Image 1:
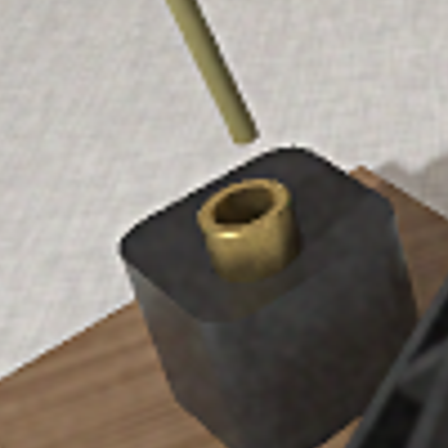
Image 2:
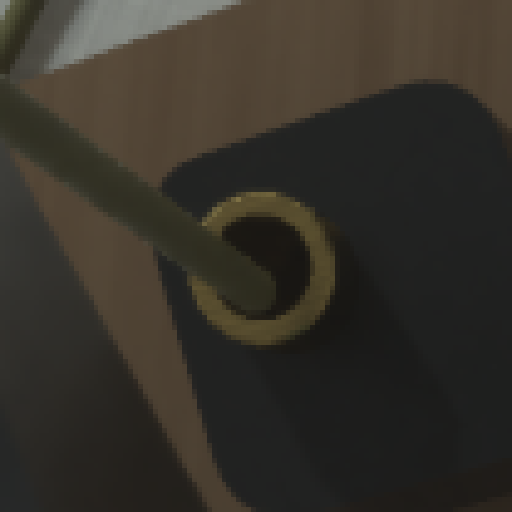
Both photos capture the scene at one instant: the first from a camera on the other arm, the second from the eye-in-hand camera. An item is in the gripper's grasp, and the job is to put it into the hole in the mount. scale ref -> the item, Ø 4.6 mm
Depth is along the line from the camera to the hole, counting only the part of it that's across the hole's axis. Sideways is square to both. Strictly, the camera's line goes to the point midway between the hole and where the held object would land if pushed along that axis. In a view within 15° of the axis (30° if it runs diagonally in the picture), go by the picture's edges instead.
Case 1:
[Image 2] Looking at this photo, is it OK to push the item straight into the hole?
Not yet. Swing the item's back end 5° down in the image and 6° towards the camera, pivoting on its tip. Move the item 2.5 mm up in the image and 4.4 mm away from the camera. Then slide it straight in.

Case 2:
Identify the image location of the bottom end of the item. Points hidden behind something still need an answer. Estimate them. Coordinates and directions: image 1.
(246, 137)

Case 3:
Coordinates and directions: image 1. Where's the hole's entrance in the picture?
(244, 206)

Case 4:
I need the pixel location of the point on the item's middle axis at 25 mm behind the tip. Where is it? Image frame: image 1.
(195, 31)

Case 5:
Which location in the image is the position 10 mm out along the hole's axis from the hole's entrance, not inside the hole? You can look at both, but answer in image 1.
(230, 162)

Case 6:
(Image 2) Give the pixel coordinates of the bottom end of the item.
(255, 291)

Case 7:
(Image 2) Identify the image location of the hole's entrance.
(259, 266)

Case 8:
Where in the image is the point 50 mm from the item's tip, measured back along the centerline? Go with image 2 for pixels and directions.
(59, 149)

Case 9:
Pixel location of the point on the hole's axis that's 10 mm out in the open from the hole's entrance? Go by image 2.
(232, 254)

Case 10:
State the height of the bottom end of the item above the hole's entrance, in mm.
12.1 mm

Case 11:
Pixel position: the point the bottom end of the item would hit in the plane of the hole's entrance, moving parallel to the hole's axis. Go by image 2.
(287, 305)

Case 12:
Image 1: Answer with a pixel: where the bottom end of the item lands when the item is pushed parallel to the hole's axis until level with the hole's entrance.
(262, 189)

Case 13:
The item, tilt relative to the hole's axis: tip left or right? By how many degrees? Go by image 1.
right, 7°

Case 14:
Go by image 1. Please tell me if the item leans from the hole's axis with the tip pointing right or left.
right
